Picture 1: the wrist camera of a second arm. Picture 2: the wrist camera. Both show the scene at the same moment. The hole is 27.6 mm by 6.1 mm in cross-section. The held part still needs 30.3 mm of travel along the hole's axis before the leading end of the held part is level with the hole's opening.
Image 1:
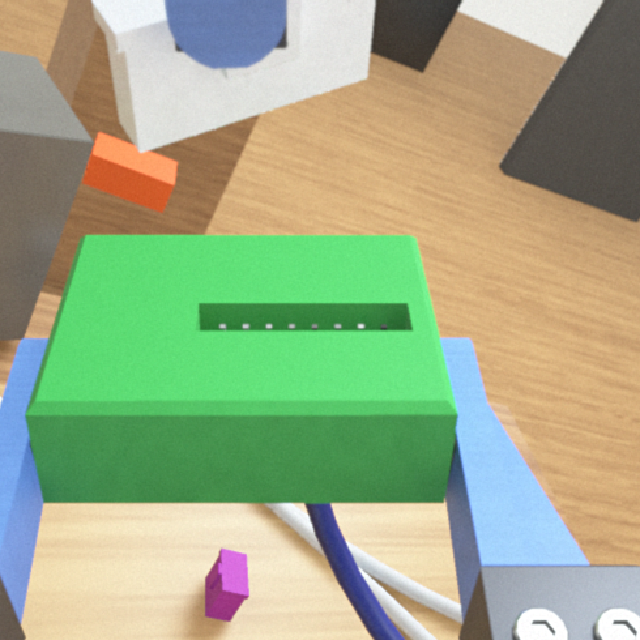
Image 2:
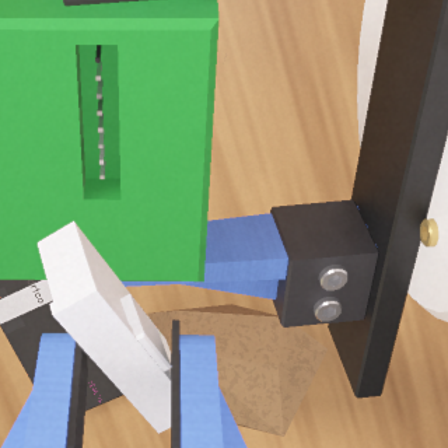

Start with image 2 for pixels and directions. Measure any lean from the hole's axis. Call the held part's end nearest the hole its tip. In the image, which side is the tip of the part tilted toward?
Left

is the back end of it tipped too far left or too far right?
right

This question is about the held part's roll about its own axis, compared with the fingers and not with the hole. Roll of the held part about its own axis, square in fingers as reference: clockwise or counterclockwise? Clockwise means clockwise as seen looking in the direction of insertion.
counterclockwise

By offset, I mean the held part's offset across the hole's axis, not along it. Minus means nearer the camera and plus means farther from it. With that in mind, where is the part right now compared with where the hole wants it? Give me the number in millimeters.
+6.6 mm

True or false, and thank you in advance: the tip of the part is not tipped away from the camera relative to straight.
False

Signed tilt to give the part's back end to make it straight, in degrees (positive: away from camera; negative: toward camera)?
+2°

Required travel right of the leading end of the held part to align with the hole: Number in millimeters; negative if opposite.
-2.6

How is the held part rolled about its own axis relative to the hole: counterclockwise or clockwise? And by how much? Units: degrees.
27° counterclockwise

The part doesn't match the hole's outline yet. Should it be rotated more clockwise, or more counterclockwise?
It should be rotated more clockwise.

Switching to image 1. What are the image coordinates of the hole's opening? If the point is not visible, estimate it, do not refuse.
x=303, y=316

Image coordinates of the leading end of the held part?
x=246, y=101

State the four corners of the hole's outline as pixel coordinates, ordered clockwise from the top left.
x=198, y=303, x=407, y=303, x=413, y=331, x=195, y=331

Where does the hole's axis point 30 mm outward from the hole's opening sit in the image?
x=309, y=96

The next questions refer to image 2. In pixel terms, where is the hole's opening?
x=99, y=127

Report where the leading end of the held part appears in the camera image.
x=105, y=292

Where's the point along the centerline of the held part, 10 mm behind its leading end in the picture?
x=121, y=342

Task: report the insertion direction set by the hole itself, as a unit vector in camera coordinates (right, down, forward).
[0.03, -0.71, 0.71]

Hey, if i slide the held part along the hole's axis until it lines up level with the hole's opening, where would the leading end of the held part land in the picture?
x=113, y=164

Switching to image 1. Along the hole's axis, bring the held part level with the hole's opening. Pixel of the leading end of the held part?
x=250, y=326

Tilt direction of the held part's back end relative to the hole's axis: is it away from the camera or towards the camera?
towards

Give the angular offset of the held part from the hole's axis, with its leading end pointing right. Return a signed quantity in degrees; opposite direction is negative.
0
